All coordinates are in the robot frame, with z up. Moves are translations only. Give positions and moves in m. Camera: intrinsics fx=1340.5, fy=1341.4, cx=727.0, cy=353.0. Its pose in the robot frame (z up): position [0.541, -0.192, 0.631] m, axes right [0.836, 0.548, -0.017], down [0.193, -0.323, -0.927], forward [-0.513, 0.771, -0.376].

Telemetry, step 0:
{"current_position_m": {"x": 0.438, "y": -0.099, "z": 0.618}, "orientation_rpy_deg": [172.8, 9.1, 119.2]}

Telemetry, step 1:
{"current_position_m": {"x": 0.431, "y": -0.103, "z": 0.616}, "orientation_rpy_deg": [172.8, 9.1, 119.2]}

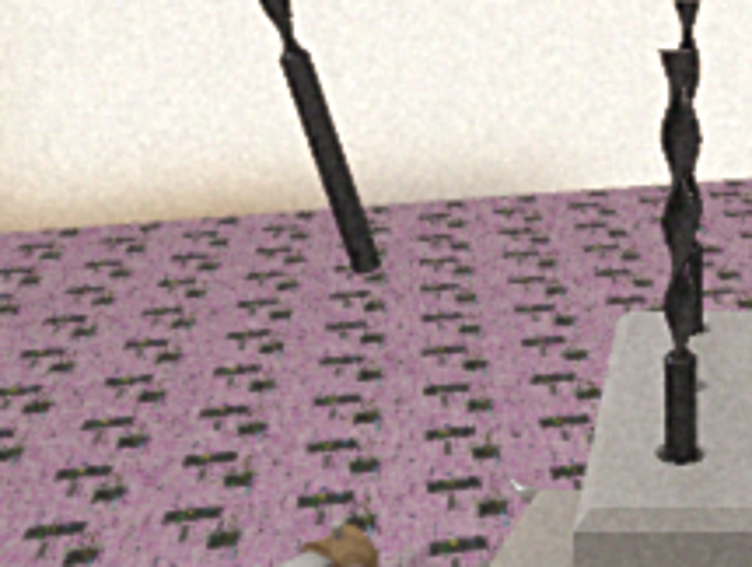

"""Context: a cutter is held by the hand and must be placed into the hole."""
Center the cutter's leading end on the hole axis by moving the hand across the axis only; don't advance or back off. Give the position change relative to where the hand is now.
{"x": 0.028, "y": 0.019, "z": -0.001}
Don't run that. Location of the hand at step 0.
{"x": 0.438, "y": -0.099, "z": 0.618}
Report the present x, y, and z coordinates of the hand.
{"x": 0.431, "y": -0.103, "z": 0.616}
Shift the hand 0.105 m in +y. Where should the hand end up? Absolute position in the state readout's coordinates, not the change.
{"x": 0.431, "y": 0.002, "z": 0.616}
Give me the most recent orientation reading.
[172.8, 9.1, 119.2]
